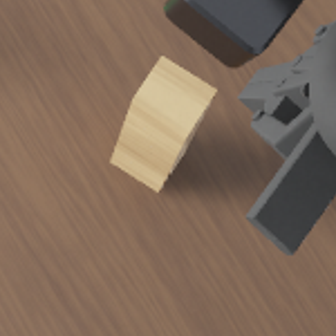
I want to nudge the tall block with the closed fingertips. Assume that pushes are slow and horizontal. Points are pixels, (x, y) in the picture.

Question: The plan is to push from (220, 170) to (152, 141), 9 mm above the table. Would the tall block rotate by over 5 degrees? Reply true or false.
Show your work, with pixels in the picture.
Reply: In the picture, it goes mostly left.
The center of mass is at (160, 128). Projected to the push's height, it's at (149, 153).
The push's line passes above the center of mass.
Pushing left, above the center of mass, turns it counterclockwise.
Answer: true
